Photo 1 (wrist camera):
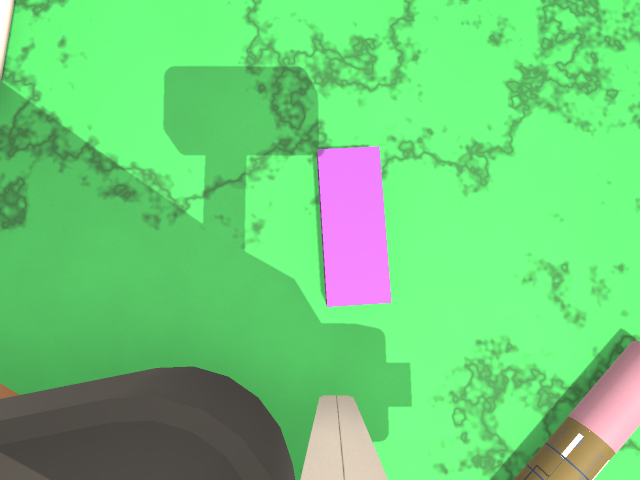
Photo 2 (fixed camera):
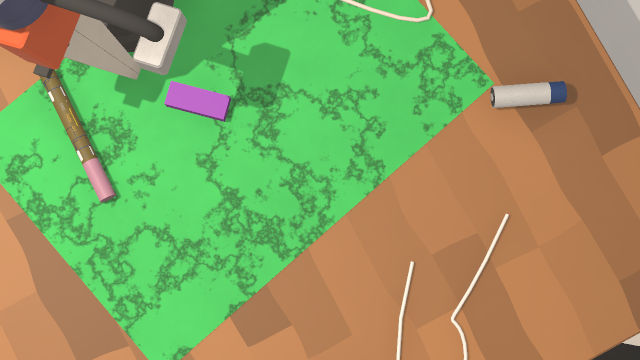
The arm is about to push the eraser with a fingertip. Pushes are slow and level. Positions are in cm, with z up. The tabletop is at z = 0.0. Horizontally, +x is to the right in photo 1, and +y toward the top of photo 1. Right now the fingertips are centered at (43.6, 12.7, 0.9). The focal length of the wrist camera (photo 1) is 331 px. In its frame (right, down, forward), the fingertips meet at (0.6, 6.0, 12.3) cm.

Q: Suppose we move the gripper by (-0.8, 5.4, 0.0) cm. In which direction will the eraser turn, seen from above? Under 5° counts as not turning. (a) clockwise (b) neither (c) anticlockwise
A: a

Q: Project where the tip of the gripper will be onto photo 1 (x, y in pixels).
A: (315, 256)

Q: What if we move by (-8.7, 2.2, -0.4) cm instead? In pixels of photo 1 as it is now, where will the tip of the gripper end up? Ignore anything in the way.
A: (108, 341)

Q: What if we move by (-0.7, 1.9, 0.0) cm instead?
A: (317, 351)

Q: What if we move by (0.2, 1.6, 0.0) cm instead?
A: (339, 357)
